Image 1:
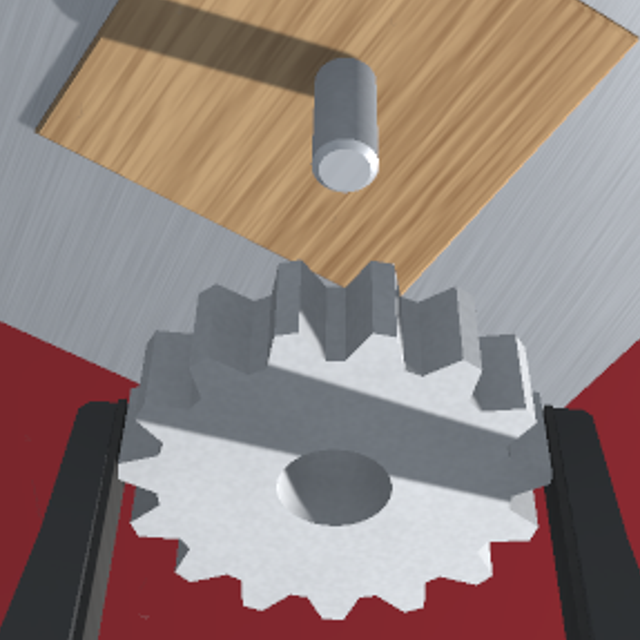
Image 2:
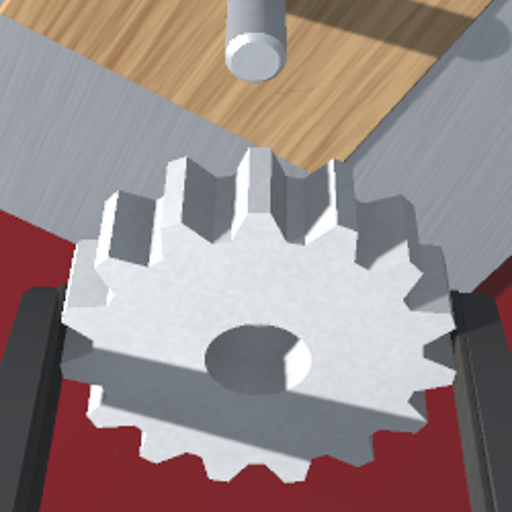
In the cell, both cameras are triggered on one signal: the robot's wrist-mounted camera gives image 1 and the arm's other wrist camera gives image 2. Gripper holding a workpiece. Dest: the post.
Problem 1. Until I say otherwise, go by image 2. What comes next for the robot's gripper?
It's lined up and straight, so push it straight on.
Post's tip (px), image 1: (345, 170)
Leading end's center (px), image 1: (335, 412)
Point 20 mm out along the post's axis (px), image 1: (344, 274)
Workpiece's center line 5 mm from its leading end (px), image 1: (334, 450)
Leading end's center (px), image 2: (258, 292)
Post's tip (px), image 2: (255, 61)
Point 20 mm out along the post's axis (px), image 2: (253, 155)
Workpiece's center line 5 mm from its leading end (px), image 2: (258, 326)
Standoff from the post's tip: 0.0421 m
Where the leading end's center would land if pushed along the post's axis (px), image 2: (261, 66)
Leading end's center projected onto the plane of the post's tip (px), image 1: (338, 164)
